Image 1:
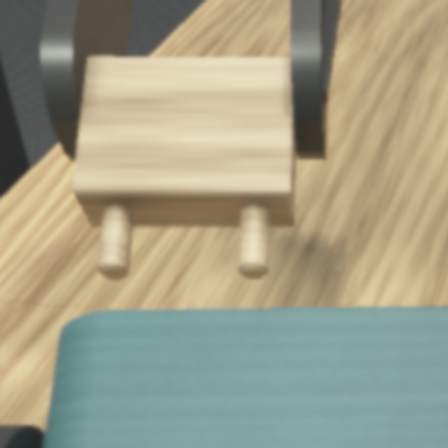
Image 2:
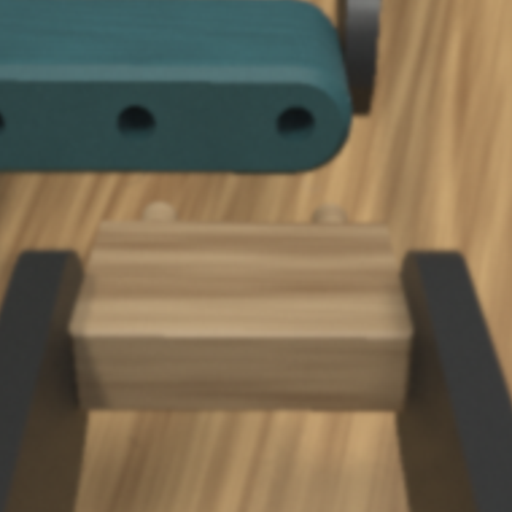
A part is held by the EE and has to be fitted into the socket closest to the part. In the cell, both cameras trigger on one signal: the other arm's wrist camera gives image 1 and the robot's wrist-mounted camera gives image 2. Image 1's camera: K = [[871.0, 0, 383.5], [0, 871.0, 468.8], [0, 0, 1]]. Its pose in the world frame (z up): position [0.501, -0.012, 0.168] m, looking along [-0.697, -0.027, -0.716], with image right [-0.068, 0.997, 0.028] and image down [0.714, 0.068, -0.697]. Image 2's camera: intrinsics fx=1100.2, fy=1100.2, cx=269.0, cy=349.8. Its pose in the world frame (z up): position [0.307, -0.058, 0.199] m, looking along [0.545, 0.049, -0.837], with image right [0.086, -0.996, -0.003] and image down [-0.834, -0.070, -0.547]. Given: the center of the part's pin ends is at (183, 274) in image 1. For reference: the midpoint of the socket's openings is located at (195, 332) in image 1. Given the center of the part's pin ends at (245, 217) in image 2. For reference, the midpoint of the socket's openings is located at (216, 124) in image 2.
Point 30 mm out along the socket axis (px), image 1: (208, 160)
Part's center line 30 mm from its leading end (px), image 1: (194, 107)
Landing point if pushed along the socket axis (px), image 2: (245, 166)
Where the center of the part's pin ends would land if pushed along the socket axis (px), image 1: (176, 356)
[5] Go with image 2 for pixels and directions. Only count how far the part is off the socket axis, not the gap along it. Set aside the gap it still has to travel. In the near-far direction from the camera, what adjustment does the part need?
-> Move it nearer the camera.
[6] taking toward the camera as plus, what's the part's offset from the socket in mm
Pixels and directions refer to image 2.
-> -5.8 mm
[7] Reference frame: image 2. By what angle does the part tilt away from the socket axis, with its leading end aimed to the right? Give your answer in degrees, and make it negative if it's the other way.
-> 0.7
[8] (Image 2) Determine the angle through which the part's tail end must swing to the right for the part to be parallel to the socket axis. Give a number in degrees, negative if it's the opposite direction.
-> 0.7
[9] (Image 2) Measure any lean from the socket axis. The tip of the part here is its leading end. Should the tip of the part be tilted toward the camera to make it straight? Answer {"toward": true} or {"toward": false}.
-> {"toward": true}
